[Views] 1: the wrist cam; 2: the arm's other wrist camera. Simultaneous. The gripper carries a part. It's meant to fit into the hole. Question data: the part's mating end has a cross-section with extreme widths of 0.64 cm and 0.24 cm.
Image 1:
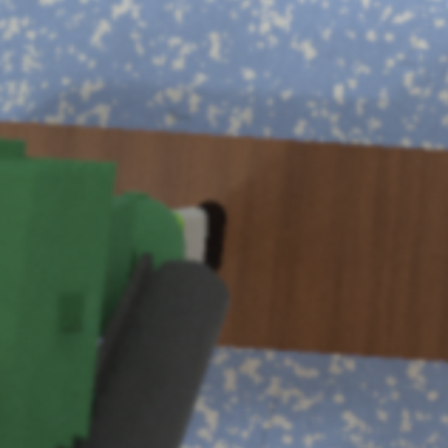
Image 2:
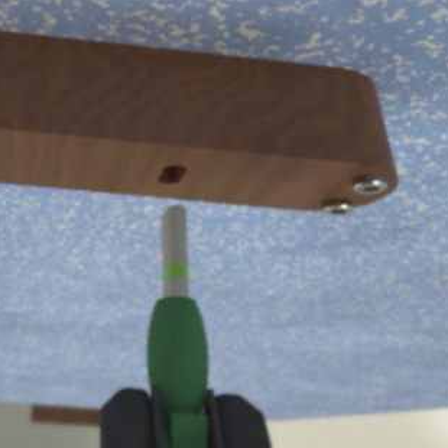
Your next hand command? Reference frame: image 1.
It's lined up and straight, so slide it straight in.
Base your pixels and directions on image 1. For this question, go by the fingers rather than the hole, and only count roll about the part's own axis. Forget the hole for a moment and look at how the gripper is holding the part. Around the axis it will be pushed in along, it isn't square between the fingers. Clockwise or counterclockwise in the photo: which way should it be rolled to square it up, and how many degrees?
counterclockwise, 3.7 degrees
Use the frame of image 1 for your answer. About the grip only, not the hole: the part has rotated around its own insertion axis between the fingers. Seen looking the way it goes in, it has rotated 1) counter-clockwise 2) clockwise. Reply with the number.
2
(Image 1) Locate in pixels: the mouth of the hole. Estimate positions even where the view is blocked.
(207, 238)
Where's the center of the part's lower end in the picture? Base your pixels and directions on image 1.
(191, 242)
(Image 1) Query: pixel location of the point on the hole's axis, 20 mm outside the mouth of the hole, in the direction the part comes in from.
(141, 255)
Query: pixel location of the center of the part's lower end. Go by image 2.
(173, 212)
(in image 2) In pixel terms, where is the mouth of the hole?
(172, 174)
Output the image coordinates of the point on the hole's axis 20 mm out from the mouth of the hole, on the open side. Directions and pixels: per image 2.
(176, 330)
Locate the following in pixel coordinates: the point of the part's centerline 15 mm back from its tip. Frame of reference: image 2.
(176, 333)
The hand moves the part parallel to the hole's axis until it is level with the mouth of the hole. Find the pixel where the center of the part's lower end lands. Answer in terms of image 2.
(172, 174)
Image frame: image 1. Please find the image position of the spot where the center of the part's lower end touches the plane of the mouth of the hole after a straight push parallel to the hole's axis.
(206, 238)
